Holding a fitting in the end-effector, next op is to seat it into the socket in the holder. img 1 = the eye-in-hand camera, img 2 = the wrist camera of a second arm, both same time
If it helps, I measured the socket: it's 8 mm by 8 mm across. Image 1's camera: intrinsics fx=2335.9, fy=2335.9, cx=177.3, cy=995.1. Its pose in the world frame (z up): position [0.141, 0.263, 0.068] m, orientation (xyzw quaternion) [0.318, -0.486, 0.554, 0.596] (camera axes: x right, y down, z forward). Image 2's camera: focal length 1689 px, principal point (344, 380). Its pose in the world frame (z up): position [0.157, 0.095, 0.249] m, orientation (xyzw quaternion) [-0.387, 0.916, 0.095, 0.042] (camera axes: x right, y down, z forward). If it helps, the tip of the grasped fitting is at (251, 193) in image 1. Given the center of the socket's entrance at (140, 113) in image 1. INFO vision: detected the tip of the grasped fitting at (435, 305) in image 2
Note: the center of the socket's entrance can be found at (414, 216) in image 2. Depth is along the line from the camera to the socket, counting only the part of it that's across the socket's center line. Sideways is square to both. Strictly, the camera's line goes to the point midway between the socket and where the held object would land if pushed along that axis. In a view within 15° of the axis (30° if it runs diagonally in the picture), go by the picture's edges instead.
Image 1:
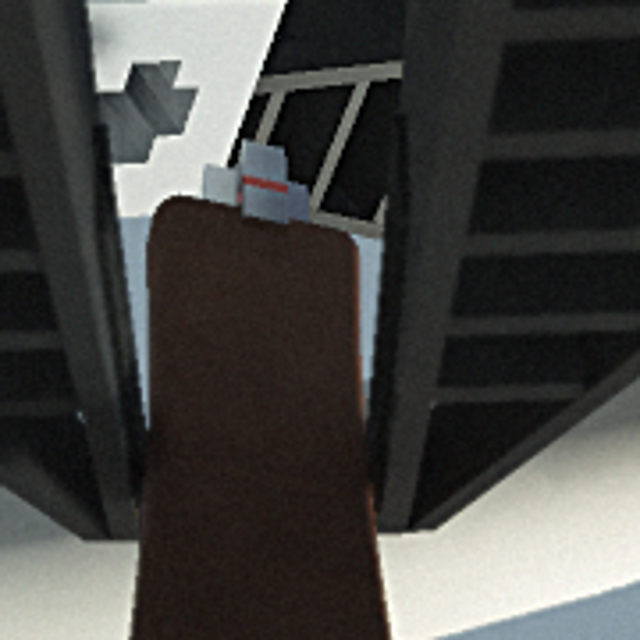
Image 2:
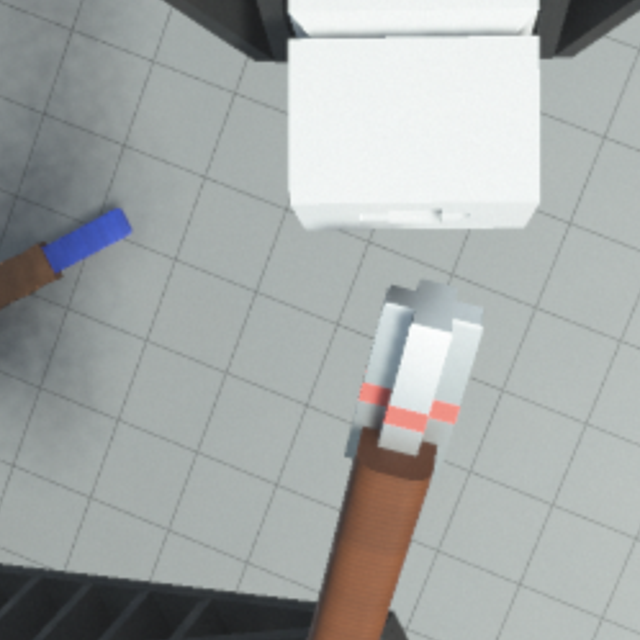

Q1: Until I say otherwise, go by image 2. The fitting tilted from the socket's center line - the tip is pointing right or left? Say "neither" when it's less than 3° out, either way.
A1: right
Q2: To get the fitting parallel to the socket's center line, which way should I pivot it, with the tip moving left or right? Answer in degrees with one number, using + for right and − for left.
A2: -14.0
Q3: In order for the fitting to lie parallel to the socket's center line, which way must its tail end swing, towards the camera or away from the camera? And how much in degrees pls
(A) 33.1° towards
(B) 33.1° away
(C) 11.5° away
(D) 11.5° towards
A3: A
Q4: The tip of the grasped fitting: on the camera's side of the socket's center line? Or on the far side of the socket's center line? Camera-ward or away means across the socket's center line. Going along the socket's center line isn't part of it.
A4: camera's side
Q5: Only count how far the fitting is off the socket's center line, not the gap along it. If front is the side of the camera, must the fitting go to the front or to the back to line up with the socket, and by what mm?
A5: To the back, 6 mm.
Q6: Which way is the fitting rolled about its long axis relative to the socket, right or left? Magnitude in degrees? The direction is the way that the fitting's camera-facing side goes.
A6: left, 1.2°
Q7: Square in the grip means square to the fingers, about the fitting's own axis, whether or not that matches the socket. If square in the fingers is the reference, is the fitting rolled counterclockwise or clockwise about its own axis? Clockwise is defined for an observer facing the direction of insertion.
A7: clockwise
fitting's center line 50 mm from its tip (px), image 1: (259, 565)
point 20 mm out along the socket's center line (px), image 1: (280, 319)
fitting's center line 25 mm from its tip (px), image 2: (358, 578)
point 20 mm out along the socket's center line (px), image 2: (416, 490)
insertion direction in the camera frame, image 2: [-0.01, -1.00, 0.02]
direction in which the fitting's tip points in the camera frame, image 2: [0.21, -0.82, -0.53]
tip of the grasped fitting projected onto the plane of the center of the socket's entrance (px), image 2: (434, 207)
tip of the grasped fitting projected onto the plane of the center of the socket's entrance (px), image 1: (205, 127)
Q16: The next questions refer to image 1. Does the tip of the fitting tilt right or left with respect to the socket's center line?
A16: right
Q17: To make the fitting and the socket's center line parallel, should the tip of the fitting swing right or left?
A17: left
